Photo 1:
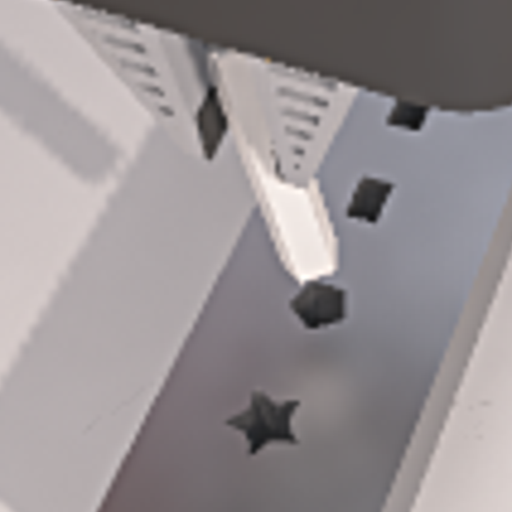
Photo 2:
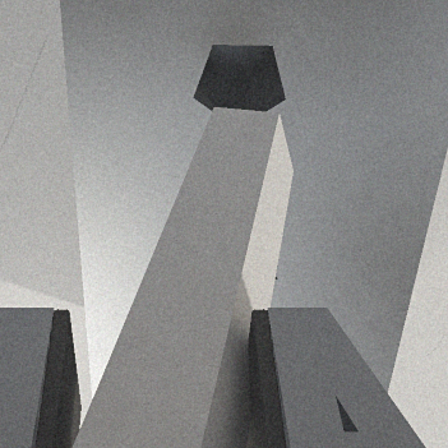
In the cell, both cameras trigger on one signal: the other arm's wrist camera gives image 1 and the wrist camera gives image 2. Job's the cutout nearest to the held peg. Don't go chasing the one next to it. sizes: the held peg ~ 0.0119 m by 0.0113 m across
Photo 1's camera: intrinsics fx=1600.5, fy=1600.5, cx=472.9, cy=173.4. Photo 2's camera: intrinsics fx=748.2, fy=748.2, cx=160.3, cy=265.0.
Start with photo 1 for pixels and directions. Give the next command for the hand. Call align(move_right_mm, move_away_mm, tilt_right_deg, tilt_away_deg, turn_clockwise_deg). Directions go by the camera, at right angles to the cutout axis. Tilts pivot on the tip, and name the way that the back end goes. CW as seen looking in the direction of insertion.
align(0.4, 0.7, 8, -5, 0)
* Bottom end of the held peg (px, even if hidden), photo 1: [312, 260]
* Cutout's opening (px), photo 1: [320, 304]
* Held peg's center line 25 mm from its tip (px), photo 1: [282, 180]
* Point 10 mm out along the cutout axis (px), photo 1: [316, 278]
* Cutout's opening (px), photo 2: [240, 84]
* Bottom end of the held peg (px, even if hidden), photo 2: [244, 148]
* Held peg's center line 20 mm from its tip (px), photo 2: [216, 241]
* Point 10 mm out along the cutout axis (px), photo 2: [242, 115]
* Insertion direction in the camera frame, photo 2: [0.06, -0.59, 0.81]
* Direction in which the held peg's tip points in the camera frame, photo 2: [0.22, -0.56, 0.80]
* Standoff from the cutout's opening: 17.3 mm
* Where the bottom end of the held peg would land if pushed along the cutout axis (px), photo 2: [239, 89]
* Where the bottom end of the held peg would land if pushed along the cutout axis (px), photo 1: [318, 307]
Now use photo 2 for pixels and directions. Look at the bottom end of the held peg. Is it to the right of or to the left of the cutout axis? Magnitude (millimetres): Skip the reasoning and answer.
0.1 mm left
